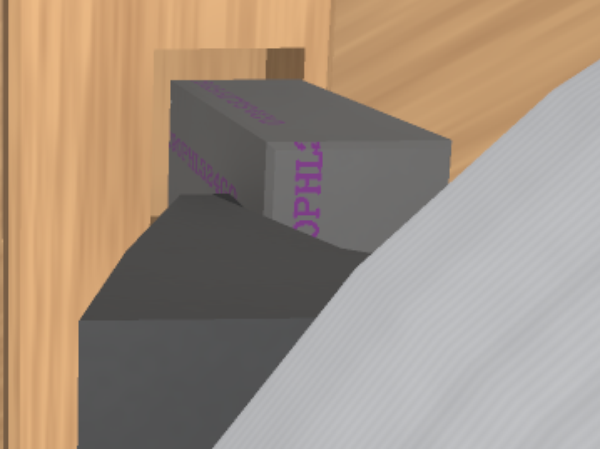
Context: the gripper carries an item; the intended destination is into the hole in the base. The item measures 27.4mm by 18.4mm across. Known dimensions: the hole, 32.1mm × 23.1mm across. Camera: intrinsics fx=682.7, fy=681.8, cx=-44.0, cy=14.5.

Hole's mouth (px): [225, 150]
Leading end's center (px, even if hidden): [230, 171]
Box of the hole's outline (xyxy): [149, 47, 305, 249]
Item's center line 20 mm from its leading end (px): [299, 229]
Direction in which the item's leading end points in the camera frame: [-0.01, -0.11, 0.99]
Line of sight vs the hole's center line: 28°
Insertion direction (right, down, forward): [0.00, -0.12, 0.99]
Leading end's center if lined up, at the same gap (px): [245, 165]
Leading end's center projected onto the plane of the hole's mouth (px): [212, 155]
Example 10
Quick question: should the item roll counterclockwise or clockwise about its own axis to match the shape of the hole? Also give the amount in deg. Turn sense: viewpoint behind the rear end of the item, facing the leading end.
0°
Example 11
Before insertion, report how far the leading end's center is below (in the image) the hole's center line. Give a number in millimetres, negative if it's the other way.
0.9
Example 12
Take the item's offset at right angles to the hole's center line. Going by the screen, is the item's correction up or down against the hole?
The correction is up on the screen.
